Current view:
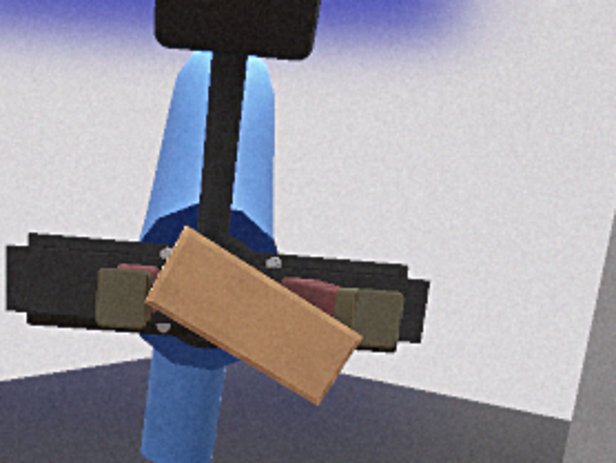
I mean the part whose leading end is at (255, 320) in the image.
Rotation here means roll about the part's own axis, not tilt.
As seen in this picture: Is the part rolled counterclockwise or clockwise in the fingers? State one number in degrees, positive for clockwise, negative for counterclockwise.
26
